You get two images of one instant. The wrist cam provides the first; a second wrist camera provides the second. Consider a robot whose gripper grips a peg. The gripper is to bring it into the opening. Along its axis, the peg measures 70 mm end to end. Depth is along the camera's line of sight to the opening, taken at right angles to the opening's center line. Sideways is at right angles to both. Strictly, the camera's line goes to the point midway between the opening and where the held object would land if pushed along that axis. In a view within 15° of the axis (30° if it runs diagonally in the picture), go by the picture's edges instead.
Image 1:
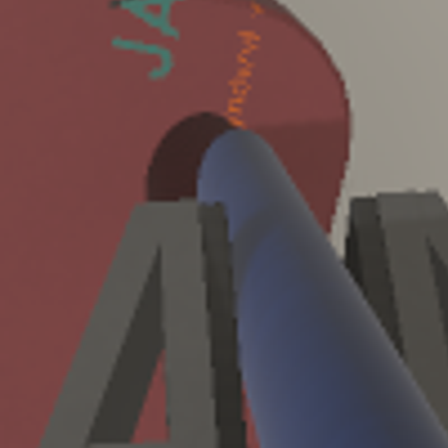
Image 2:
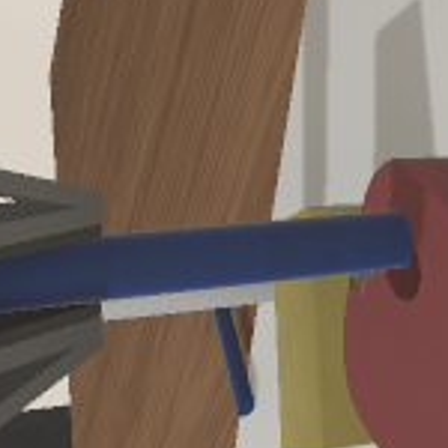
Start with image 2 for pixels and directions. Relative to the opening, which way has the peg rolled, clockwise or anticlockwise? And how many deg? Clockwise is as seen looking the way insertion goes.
14 degrees anticlockwise

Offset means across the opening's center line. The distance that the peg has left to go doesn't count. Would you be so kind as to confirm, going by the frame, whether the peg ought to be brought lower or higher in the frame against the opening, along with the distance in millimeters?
Lower, 2 mm

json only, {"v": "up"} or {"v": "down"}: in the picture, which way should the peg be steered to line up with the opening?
{"v": "down"}

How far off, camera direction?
1 mm too close to the camera.

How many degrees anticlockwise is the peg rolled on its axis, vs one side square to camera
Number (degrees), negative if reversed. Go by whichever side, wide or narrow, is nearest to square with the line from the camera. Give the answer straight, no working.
-12

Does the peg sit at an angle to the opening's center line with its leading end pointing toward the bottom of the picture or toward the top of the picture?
up

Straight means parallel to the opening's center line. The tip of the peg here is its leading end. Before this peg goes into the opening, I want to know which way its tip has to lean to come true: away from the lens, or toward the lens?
Away from the lens
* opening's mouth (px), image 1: [197, 181]
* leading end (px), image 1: [240, 190]
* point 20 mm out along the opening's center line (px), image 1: [241, 283]
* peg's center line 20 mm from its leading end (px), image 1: [268, 257]
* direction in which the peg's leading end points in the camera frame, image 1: [-0.01, -0.22, 0.97]
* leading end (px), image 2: [399, 238]
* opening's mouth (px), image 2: [401, 264]
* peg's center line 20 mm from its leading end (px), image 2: [184, 259]
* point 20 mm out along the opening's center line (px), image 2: [192, 278]
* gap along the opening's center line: 1 mm
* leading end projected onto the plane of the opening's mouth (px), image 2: [405, 238]
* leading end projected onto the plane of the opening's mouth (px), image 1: [239, 188]

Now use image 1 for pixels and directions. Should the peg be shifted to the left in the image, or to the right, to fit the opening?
It should be shifted to the left.

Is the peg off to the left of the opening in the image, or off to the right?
It's off to the right.

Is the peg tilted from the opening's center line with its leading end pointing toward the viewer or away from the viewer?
away

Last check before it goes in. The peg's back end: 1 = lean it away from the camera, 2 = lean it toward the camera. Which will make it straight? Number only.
1

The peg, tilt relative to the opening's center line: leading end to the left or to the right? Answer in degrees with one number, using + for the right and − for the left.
1

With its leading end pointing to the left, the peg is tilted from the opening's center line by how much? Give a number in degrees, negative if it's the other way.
-1
